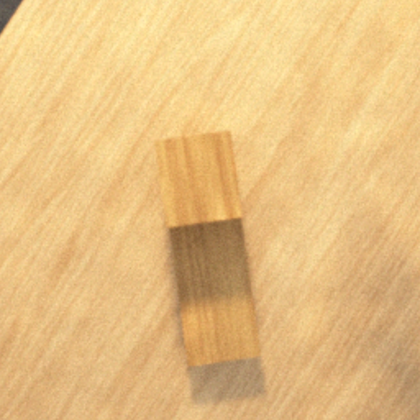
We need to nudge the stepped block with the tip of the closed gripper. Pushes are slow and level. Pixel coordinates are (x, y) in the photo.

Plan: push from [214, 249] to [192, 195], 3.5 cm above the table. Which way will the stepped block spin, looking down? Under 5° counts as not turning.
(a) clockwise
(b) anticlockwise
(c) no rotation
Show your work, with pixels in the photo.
In the photo, it goes mostly up.
The center of mass is at [205, 220].
The push's line passes through the center of mass.
Pushing up, through the center of mass, slides it with almost no turn.
Answer: c
